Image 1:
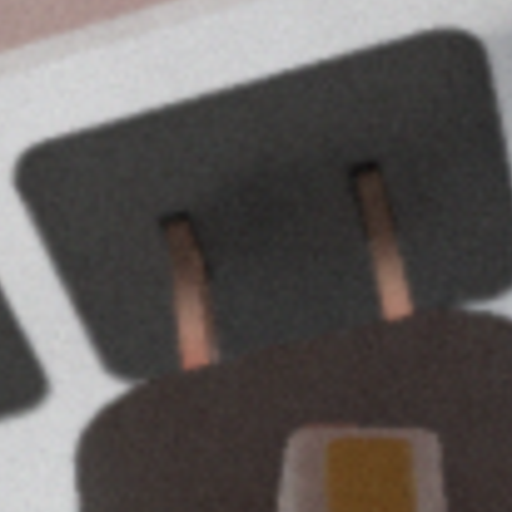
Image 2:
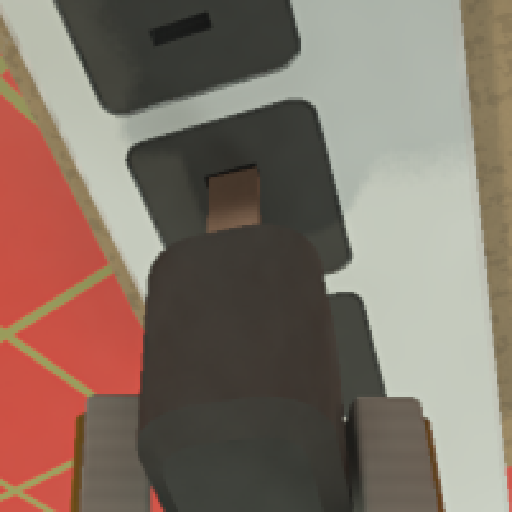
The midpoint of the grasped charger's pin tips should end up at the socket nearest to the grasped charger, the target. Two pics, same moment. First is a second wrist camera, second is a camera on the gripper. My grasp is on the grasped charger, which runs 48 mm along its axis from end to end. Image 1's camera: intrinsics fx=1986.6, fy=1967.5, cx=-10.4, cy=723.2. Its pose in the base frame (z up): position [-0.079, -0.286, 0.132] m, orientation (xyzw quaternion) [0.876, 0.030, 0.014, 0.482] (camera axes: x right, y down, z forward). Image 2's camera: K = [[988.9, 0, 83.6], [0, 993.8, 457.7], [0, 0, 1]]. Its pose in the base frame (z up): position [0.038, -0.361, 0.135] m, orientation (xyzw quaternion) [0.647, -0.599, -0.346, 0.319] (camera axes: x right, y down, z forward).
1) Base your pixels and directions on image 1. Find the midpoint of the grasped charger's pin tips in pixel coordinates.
(279, 229)

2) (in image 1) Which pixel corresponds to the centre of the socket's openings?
(277, 224)

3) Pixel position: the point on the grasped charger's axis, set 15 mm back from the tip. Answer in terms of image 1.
(308, 394)

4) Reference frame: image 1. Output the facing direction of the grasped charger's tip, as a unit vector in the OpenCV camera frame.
[-0.04, -0.83, 0.55]

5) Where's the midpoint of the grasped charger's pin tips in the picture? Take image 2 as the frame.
(243, 213)

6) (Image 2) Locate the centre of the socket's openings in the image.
(243, 211)

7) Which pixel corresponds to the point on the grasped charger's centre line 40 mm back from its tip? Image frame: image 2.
(247, 450)

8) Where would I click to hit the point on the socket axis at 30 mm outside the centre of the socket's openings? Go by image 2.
(249, 387)

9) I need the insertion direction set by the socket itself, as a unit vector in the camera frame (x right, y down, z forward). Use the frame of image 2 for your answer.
[0.07, -0.83, 0.56]

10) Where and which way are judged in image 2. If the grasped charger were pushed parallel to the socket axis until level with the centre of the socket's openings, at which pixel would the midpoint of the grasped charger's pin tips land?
(243, 210)

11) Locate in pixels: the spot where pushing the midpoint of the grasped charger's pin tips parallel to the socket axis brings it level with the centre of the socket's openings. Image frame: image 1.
(279, 224)

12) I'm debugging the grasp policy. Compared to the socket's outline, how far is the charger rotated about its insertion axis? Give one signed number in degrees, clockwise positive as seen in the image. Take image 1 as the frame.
3°

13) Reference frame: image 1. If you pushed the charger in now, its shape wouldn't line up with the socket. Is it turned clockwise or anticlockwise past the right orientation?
It's turned clockwise past it.

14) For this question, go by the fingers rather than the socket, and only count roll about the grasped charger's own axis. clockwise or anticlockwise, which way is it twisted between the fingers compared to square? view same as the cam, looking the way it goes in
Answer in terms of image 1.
anticlockwise

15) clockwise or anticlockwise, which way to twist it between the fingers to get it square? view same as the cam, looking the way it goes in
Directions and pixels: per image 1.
clockwise

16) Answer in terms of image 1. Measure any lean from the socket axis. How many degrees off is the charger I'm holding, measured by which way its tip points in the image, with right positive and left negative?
-3°

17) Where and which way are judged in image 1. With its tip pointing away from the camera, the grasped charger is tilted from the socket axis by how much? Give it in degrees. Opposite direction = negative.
0
